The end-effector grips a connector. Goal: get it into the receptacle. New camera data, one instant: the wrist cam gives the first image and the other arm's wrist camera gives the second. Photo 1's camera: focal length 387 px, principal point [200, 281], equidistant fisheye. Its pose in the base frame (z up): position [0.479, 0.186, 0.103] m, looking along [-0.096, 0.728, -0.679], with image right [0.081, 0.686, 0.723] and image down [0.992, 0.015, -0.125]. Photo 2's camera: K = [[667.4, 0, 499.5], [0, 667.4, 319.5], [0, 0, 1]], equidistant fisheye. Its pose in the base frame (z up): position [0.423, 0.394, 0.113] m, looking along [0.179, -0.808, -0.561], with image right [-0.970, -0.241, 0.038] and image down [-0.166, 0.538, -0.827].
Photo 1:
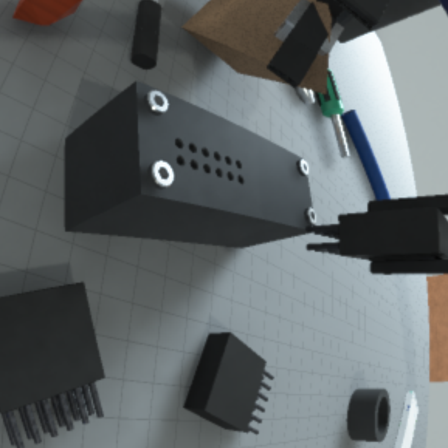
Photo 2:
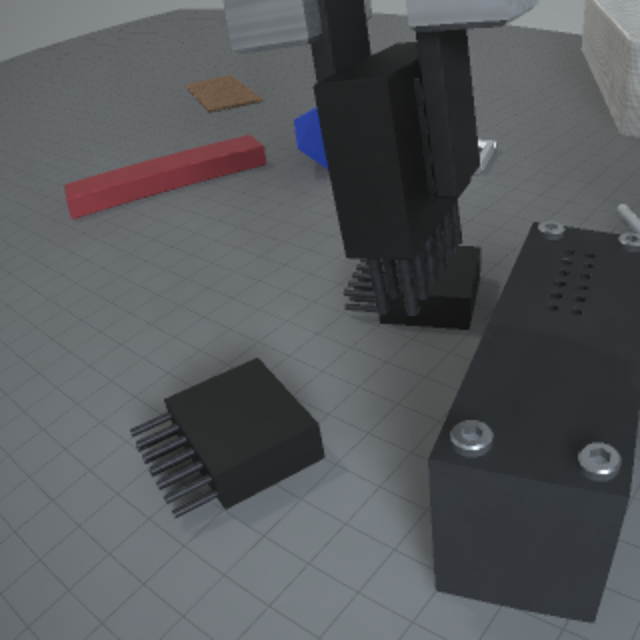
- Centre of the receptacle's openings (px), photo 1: [212, 162]
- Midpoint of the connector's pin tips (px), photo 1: [325, 242]
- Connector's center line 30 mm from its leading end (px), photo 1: [418, 237]
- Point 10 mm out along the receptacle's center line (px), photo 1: [240, 150]
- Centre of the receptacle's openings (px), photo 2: [572, 279]
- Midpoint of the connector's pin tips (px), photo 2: [423, 274]
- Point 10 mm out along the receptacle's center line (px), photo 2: [577, 239]
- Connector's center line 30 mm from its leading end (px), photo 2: [398, 108]
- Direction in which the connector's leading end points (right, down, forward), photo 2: [0.08, 0.84, 0.53]
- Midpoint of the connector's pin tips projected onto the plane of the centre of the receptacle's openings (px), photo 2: [425, 346]
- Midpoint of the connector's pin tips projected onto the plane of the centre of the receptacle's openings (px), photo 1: [283, 250]
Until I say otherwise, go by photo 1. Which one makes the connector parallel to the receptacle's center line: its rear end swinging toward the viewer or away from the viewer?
Away
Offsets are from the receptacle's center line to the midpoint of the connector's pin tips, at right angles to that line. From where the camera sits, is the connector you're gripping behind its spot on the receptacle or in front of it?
Behind
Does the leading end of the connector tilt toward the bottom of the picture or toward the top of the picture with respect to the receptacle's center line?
Up
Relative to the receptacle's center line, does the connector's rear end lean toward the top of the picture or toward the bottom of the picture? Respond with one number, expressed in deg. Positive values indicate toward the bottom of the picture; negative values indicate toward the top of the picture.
7
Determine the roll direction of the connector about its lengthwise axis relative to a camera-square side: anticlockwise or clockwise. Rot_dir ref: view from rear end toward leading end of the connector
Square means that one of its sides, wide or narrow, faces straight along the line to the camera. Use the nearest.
Clockwise
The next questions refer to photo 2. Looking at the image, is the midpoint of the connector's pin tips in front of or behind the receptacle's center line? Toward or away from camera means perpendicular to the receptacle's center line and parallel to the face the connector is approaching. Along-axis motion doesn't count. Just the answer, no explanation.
In front
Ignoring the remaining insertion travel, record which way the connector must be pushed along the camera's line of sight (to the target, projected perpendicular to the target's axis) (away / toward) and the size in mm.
Away, 28 mm
